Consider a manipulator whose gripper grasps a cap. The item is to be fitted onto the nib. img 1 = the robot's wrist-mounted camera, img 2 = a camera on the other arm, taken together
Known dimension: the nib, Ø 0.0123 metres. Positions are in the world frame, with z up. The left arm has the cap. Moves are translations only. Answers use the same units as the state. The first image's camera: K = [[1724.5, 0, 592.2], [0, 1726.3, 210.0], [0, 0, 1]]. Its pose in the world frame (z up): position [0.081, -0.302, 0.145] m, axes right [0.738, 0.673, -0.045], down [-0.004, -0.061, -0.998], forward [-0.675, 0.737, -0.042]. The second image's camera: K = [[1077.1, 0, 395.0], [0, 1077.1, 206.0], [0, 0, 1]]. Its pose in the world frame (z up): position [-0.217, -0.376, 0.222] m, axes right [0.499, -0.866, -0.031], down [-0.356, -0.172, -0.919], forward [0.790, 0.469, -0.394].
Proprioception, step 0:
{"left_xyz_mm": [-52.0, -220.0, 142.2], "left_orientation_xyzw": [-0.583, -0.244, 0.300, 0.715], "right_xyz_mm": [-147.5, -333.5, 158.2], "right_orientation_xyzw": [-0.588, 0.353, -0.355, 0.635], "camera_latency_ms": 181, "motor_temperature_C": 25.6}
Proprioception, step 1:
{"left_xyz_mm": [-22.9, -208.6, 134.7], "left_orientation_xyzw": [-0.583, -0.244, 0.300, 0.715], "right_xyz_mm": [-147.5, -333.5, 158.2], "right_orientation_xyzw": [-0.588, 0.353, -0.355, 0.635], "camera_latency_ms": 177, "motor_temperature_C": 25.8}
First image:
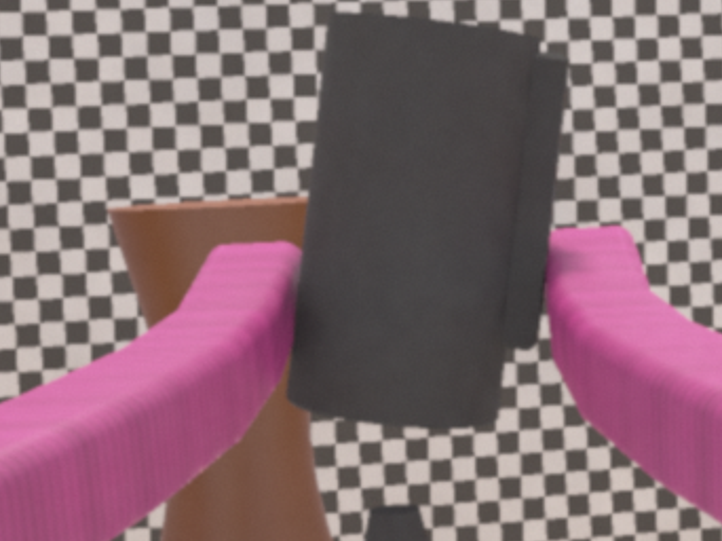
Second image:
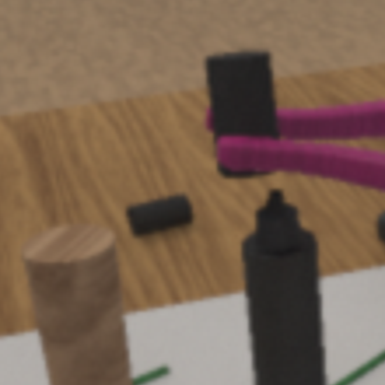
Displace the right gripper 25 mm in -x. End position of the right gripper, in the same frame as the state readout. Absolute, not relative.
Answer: [-172.5, -333.5, 158.2]
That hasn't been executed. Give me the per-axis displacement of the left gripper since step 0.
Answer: [29.1, 11.4, -7.5]
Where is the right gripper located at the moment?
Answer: [-147.5, -333.5, 158.2]
